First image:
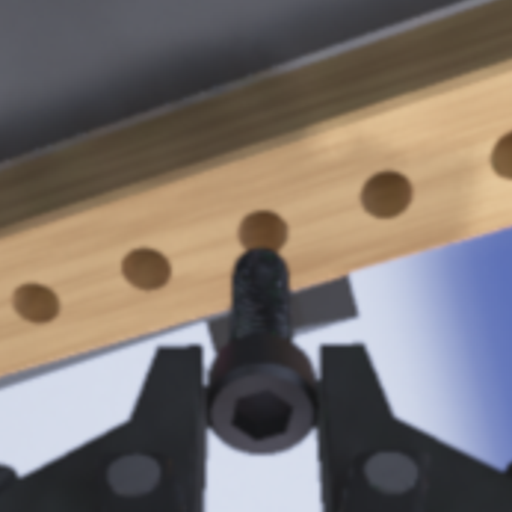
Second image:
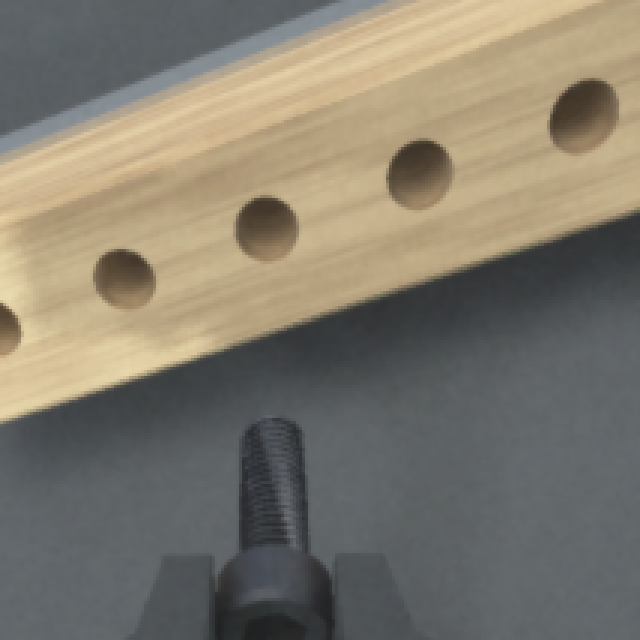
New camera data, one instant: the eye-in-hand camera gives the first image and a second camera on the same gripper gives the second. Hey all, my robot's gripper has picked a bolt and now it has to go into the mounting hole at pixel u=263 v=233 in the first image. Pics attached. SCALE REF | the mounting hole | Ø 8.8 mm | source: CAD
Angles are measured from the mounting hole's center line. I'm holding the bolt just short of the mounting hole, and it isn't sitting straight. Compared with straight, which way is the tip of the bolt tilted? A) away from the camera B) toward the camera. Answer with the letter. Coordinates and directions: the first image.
A

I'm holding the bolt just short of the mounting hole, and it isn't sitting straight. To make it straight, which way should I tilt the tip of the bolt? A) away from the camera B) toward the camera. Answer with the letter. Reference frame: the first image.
B

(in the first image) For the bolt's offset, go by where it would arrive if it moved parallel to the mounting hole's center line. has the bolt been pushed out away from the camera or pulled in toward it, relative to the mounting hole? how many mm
pulled in toward the camera, 12.7 mm

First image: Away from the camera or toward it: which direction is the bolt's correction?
Away from the camera.
